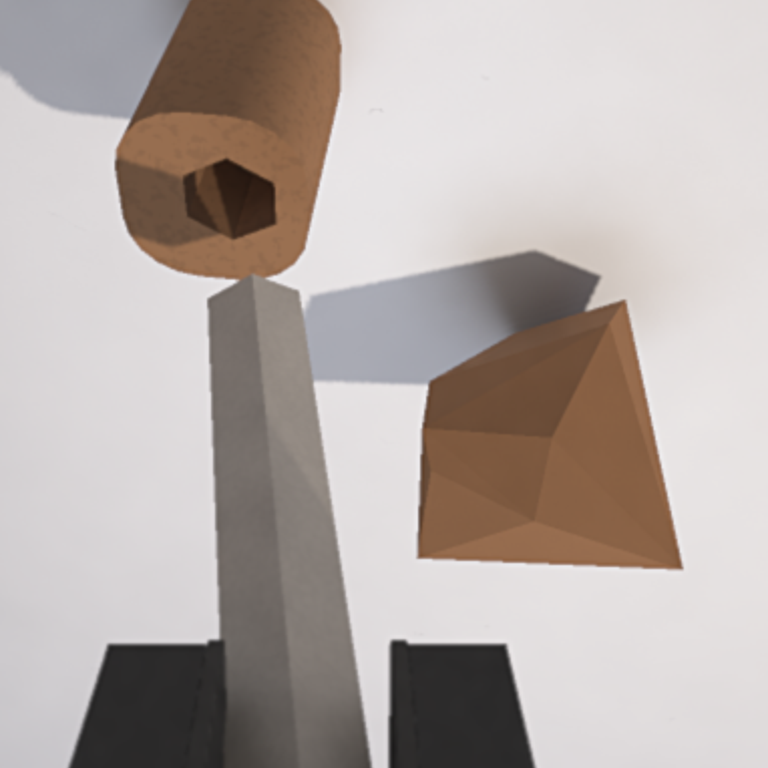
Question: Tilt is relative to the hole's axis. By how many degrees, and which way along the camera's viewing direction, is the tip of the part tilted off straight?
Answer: 9° away from the camera
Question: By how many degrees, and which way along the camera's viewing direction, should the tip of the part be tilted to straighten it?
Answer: 9° toward the camera
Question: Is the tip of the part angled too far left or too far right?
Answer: Too far left
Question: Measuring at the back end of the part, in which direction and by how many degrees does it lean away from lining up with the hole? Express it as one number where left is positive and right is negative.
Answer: -13°
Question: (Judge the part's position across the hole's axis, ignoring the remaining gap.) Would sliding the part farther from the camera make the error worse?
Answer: Yes
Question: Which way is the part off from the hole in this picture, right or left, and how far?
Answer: Right, 9 mm
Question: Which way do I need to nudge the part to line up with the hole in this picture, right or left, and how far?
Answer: Left, 9 mm
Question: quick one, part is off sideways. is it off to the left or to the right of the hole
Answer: to the right
